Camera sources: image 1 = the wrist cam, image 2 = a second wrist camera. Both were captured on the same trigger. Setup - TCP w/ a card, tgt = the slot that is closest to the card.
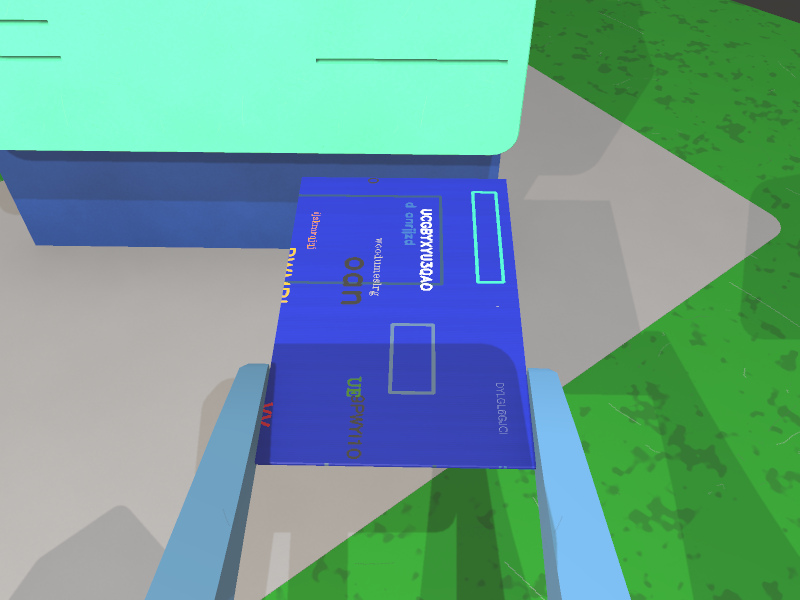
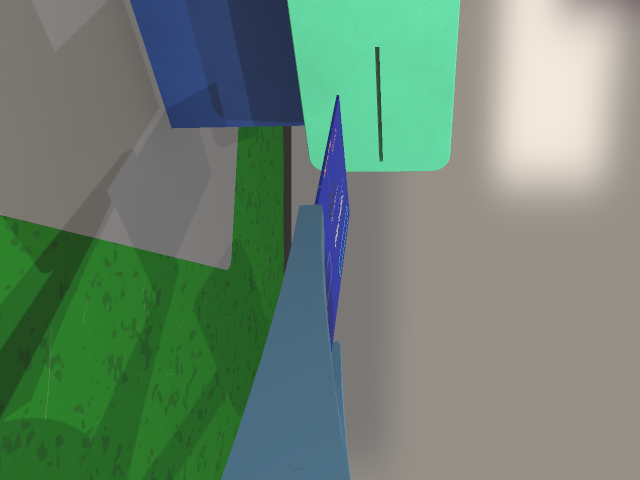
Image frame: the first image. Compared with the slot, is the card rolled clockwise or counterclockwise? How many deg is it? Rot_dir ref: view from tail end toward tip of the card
0°
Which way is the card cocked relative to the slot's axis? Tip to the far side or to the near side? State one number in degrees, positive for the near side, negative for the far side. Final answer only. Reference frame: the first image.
0
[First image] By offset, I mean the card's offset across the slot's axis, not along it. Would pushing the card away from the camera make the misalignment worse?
Yes
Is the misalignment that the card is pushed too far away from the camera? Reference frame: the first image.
Yes
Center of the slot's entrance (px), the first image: [411, 61]
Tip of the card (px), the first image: [403, 178]
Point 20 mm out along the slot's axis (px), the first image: [410, 102]
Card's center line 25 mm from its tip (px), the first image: [401, 244]
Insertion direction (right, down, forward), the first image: [0.03, -0.74, 0.67]
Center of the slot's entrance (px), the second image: [379, 108]
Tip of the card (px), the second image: [343, 159]
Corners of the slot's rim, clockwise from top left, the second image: [374, 48], [379, 48], [383, 160], [379, 160]
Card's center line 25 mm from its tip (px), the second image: [337, 201]
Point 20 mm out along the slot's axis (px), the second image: [376, 134]
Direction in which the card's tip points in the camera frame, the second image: [0.12, -0.68, 0.72]
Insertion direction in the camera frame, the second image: [0.12, -0.68, 0.72]
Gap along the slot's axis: 38.3 mm
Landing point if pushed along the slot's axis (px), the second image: [352, 106]
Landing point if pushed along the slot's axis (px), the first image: [406, 96]
